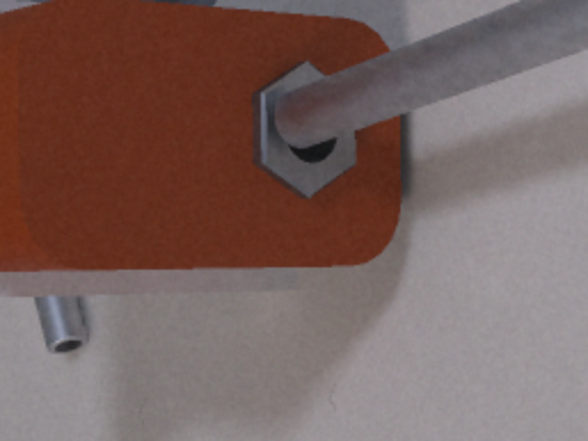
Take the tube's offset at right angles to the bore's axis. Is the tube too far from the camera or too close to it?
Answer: Too close to the camera, by 2.3 mm.
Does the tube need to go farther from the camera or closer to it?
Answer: Farther from the camera, by 2.3 mm.
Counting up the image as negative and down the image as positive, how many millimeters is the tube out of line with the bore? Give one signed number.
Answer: -1.2 mm
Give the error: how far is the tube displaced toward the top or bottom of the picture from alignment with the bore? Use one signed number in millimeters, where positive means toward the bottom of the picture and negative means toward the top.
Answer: -1.2 mm
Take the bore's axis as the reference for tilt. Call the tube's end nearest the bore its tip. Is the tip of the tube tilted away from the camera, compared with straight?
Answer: No
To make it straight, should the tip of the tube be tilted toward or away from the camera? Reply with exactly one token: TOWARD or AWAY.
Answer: AWAY
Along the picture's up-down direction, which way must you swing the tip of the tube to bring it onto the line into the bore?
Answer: Upward
